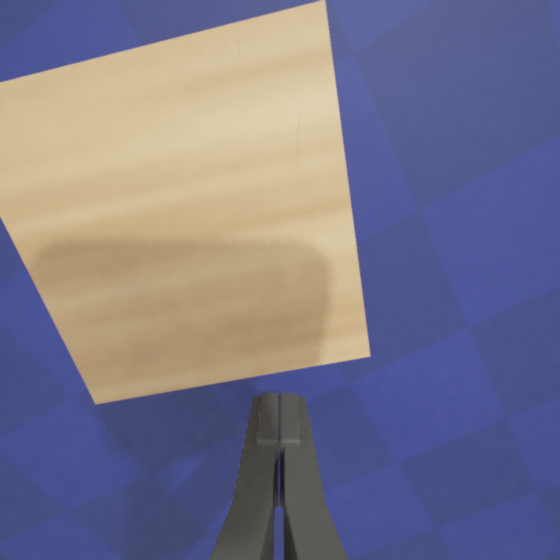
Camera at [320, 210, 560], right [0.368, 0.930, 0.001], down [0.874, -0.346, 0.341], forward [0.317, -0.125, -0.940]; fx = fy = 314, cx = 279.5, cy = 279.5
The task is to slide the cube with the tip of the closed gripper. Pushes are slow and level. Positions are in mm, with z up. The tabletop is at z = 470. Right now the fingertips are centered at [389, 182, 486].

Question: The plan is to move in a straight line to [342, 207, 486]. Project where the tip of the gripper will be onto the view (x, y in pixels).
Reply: [302, 259]

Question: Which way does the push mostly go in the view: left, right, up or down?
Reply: up

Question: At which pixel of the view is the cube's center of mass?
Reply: [217, 219]

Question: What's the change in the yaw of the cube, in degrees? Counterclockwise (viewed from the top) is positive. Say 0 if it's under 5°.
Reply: 24
